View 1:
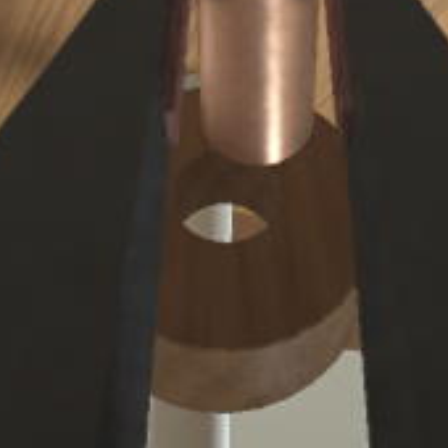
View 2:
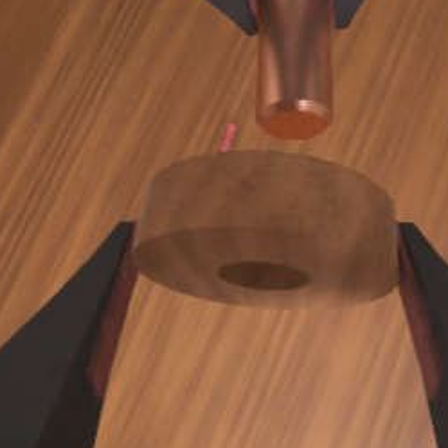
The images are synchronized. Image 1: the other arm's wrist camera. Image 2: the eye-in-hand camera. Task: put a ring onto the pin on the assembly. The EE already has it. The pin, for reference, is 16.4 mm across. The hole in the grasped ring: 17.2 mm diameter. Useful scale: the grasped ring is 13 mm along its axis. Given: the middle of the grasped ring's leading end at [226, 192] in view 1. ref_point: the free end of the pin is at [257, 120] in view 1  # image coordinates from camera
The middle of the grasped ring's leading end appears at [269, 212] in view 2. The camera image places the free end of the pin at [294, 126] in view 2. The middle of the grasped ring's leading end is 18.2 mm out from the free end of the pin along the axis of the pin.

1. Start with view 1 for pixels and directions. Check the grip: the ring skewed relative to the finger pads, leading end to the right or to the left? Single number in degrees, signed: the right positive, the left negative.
5

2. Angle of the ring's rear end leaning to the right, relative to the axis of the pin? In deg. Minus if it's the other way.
-3

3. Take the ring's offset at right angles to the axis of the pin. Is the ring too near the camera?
No
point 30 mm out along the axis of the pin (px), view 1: [257, 242]
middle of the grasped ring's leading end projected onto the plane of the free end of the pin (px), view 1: [224, 114]
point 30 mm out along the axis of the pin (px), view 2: [294, 271]
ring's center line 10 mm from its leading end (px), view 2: [264, 261]
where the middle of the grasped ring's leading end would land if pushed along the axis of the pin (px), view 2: [271, 129]

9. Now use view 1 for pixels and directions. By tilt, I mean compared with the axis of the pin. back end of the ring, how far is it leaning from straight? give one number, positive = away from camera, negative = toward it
-6°

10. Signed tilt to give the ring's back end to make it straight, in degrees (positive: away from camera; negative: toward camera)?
+6°

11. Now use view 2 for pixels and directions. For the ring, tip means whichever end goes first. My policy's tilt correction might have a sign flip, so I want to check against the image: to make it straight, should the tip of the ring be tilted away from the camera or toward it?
The tip should be tilted toward the camera.

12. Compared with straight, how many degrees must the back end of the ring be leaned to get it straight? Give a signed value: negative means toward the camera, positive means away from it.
+6°
